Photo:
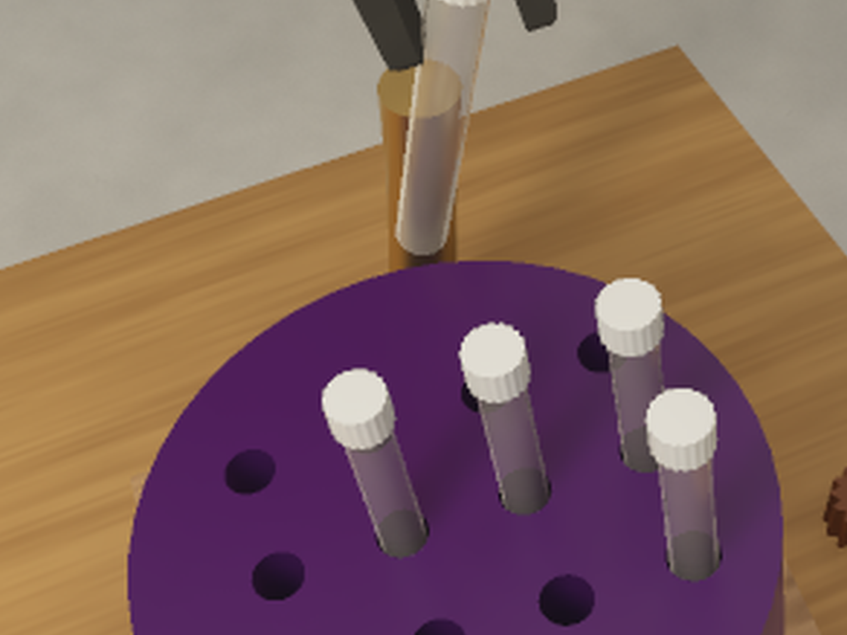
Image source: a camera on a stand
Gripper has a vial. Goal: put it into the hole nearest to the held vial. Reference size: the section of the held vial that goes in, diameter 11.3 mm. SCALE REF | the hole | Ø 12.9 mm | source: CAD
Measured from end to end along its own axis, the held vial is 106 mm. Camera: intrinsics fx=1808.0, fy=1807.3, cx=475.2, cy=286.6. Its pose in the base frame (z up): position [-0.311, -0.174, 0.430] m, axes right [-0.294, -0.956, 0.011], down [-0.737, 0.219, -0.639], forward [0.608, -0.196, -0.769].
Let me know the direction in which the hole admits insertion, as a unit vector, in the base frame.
[0.00, -0.16, -0.99]
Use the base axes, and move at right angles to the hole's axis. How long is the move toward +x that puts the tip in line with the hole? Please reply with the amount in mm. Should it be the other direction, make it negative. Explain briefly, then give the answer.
Move to the right ≈ 5.6 mm, along [-0.09, -0.98, 0.16]
Move further from the camera ≈ 3.6 mm, along [1.00, -0.09, 0.01]
x: 5.6 × -0.09 + 3.6 × 1.0 = 3.1 mm
So: 3.1
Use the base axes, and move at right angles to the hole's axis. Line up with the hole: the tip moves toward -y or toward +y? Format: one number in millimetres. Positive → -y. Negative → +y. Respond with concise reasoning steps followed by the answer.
Move to the right ≈ 5.6 mm, along [-0.09, -0.98, 0.16]
Move further from the camera ≈ 3.6 mm, along [1.00, -0.09, 0.01]
y: 5.6 × -0.98 + 3.6 × -0.09 = -5.8 mm
So: 5.8
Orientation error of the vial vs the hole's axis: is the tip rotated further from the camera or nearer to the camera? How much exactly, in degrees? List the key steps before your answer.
Tip at (421, 233)
50 mm back along its center line: (439, 114)
If it were straight, that would be at (379, 74)
The difference has a component of 44.6 px nearer to the camera
At about 3.74 px/mm, that's 44.6 / 3.74 = 11.9 mm
Its tail end leans asin(11.9 / 50) = 14° that way, so its tip points further from the camera
So: Further, 14°
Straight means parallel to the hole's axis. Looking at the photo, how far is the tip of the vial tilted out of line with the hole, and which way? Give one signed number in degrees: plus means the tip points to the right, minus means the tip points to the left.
-11°
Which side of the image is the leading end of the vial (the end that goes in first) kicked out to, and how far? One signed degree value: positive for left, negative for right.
11°
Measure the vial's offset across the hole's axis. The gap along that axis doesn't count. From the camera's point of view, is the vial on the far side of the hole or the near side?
The near side
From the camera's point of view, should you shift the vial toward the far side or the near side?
The far side
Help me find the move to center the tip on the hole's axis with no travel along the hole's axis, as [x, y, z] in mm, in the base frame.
[3.1, -5.8, 0.9]
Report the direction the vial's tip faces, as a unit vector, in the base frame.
[0.26, 0.01, -0.97]
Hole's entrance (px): (486, 391)
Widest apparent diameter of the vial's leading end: 47 px
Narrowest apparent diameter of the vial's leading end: 41 px
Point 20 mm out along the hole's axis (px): (475, 345)
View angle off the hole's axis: 34°
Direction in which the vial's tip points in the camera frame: [-0.10, 0.43, 0.90]
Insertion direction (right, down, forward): [0.14, 0.60, 0.79]
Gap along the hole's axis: 69.6 mm
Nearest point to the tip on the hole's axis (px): (443, 215)
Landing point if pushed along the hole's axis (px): (467, 408)
